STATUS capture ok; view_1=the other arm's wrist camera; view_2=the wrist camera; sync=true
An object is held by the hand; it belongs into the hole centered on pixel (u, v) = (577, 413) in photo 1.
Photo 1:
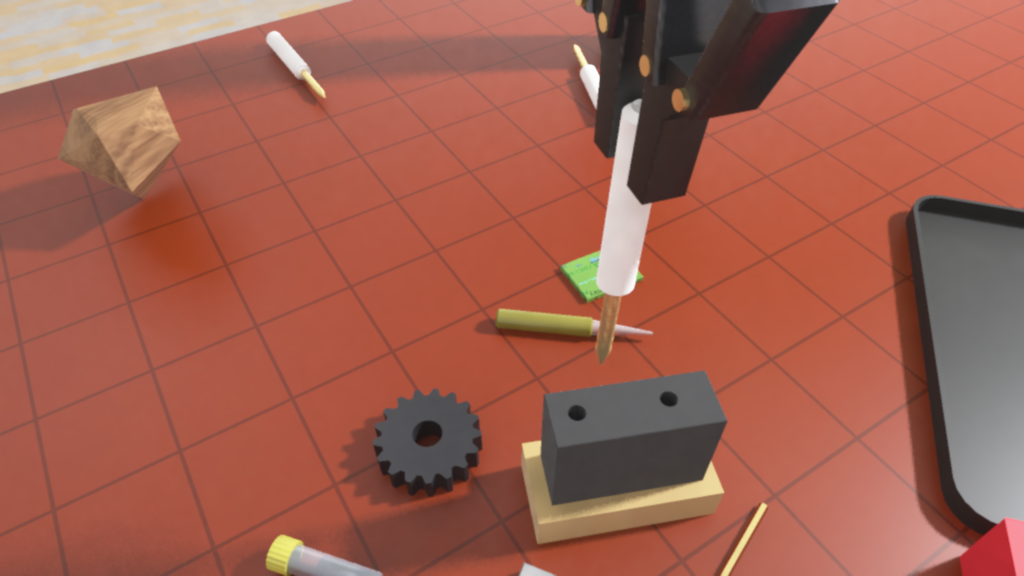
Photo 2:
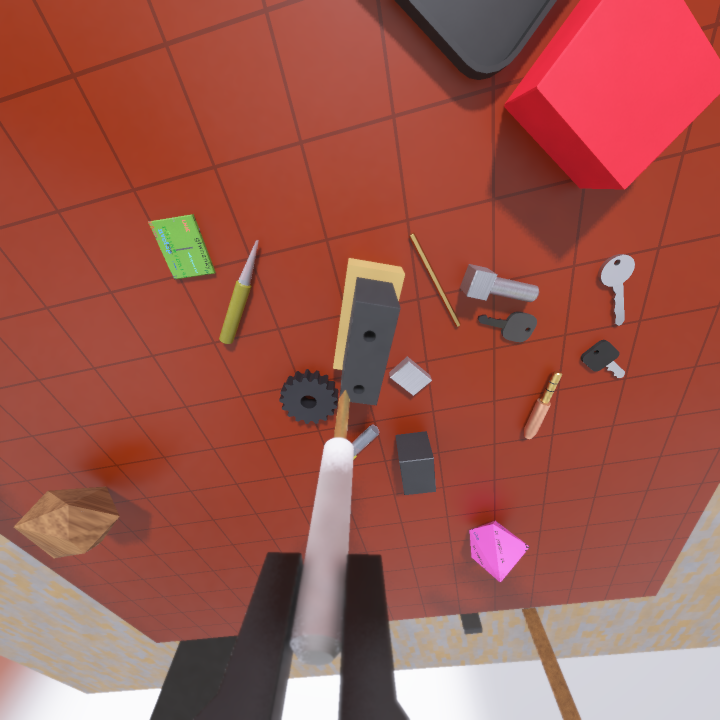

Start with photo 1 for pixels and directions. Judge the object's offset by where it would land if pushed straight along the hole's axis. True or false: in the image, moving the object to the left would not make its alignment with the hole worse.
True
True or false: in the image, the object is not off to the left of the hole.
True
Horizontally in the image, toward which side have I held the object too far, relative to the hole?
The right.
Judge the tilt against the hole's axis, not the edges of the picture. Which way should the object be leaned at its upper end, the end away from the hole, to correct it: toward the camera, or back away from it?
Toward the camera
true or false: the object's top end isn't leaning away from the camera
false
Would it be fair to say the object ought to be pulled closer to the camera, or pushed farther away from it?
pulled
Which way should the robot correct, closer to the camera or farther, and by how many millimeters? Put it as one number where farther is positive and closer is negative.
-11.5 mm
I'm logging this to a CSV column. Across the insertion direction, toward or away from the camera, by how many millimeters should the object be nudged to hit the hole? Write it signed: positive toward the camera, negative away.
11.5
